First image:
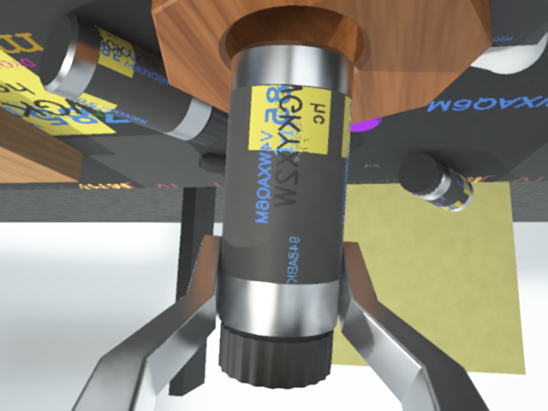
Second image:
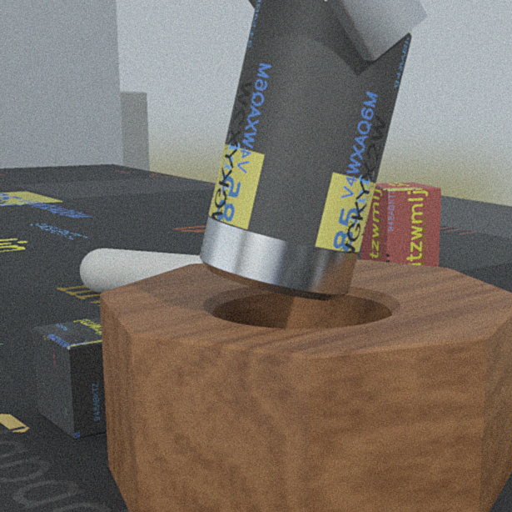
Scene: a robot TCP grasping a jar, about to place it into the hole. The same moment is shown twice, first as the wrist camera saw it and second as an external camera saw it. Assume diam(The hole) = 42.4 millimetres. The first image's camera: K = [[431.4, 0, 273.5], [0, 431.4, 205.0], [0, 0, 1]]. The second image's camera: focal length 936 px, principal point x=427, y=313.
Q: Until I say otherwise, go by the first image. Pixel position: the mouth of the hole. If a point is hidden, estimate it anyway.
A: x=294, y=55
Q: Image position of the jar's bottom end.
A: x=293, y=58
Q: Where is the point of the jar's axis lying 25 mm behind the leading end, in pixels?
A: x=287, y=146
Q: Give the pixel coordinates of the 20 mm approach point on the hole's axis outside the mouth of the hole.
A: x=292, y=115
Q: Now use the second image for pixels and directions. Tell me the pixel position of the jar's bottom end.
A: x=273, y=282
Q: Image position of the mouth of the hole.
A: x=303, y=303
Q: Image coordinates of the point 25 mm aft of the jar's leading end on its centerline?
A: x=298, y=176
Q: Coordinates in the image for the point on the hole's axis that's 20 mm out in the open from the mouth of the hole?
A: x=303, y=220
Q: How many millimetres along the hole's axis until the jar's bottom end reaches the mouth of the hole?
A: 6 mm
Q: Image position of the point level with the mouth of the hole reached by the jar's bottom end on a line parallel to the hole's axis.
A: x=273, y=307
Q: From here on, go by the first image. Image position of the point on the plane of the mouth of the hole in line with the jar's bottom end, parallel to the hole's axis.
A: x=293, y=40
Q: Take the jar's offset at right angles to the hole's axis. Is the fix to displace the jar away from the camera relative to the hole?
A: Yes
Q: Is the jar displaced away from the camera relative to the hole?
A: No
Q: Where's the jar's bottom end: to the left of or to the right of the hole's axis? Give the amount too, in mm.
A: 0 mm
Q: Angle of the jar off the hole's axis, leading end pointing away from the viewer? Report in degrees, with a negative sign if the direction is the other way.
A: -14
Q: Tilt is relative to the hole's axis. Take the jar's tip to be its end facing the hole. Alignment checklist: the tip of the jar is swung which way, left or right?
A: right
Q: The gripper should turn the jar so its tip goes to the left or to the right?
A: So the tip goes to the left.
